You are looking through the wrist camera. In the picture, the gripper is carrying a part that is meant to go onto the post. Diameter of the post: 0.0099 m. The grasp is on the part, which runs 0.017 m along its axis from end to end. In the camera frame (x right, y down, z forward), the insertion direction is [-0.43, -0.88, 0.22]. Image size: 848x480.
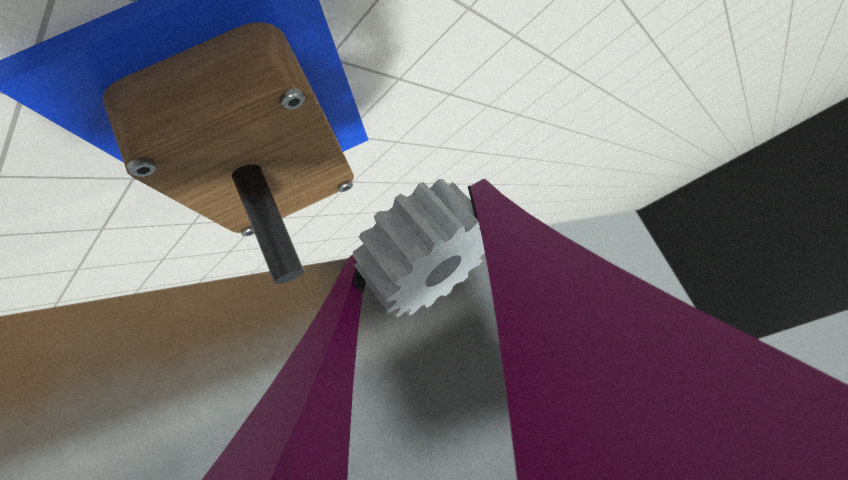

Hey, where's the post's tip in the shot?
[289, 277]
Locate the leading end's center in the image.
[408, 229]
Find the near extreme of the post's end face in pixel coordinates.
[285, 274]
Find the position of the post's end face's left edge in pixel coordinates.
[274, 283]
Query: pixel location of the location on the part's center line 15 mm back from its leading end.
[439, 266]
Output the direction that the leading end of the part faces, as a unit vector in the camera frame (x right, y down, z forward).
[-0.58, -0.69, 0.42]
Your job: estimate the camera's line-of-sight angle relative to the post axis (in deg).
74.9°
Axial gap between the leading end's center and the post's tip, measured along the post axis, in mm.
6 mm
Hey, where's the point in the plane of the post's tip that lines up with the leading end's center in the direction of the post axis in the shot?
[399, 211]
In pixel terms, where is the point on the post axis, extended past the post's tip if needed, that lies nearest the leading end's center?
[296, 294]
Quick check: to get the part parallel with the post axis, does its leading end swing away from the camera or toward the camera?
Toward
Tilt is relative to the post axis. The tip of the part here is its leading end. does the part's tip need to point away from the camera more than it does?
no
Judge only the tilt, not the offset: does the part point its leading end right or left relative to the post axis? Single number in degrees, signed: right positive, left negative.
-10.6
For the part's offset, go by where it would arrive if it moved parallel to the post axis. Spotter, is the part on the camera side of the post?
Yes
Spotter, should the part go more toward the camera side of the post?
No
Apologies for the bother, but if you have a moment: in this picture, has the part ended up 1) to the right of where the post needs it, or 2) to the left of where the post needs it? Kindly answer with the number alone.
1
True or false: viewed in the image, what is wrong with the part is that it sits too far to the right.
True
